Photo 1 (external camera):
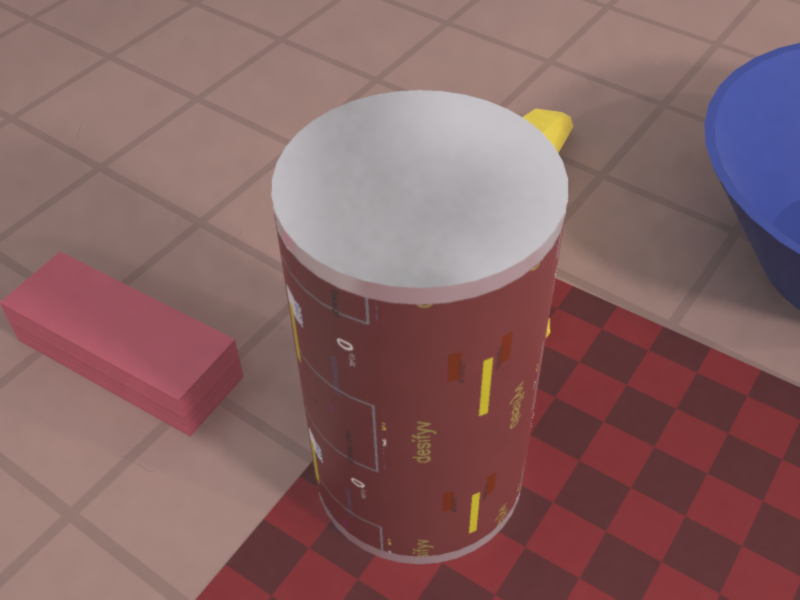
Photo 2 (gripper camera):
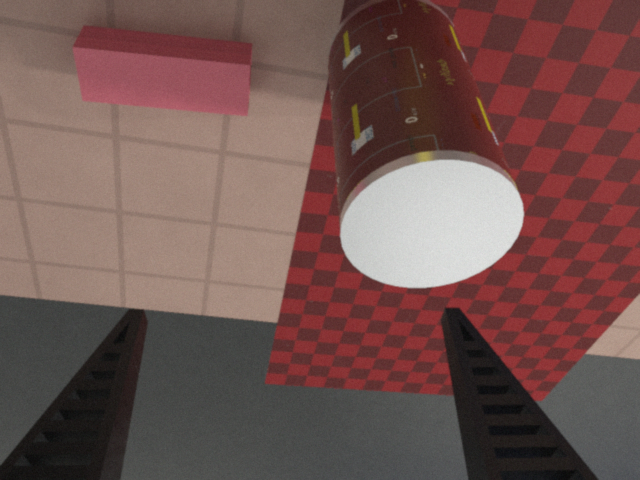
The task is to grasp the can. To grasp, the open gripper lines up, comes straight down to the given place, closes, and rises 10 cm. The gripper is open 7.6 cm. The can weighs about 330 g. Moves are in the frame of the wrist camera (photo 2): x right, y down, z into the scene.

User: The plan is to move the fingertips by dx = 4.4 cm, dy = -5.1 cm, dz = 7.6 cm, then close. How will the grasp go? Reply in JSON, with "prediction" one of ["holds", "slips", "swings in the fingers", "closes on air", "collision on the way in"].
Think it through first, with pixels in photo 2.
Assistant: Open fingertips: [319, 157] and [515, 158]
Their height above the table: 9.3 cm
Way in: clear.
The fingers overlap it by 2.9 cm from their tips.
Width at the pads: 6.4 cm
Once gripped, the pads press on it about 10° from head-on.
Weight: about 330 g
Center of mass: [408, 130], 1.1 cm horizontally from the middle of where it's gripped
The pads can hold that.
Answer: {"prediction": "holds"}

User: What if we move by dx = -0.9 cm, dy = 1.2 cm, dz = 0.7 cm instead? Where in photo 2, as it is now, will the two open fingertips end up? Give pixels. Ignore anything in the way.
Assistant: [120, 356] and [404, 354]

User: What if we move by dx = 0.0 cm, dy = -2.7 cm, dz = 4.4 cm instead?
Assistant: [185, 215] and [415, 215]

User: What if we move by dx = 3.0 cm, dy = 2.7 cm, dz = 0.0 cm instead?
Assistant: [262, 422] and [557, 418]

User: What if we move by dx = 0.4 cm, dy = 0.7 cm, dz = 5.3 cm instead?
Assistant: [203, 315] and [422, 313]

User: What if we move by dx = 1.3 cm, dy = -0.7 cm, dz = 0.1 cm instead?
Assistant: [197, 287] and [490, 286]

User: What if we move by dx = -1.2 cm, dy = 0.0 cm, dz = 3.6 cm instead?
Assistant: [143, 299] and [383, 298]

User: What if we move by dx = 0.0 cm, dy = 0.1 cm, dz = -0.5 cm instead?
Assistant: [140, 322] and [446, 320]

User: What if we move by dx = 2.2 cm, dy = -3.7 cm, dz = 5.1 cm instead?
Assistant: [256, 187] and [476, 187]
